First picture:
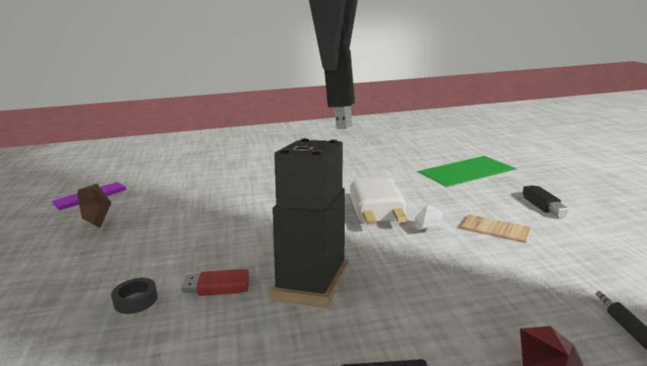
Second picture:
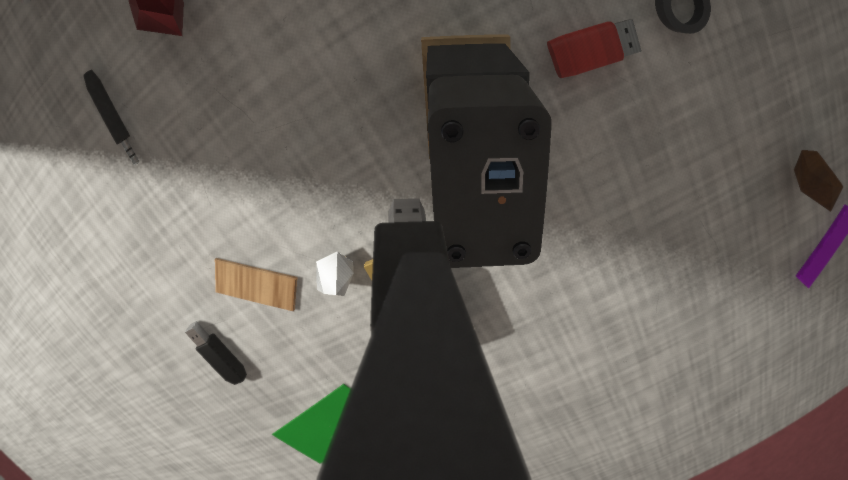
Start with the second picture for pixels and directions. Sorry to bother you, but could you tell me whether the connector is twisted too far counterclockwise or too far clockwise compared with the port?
Clockwise
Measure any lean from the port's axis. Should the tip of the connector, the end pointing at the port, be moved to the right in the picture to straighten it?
Yes
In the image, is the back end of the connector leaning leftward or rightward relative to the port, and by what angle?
Rightward, 5°
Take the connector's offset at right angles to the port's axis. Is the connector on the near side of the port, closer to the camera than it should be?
No
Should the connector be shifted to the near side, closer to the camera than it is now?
Yes
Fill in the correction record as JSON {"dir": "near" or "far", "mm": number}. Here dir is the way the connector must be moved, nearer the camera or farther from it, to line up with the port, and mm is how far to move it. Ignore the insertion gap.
{"dir": "near", "mm": 0.7}
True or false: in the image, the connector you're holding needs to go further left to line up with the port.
False
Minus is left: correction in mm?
23.0 mm
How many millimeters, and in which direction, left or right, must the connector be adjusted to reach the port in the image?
23.0 mm, right
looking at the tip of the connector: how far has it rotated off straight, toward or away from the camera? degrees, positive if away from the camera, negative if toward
+2°
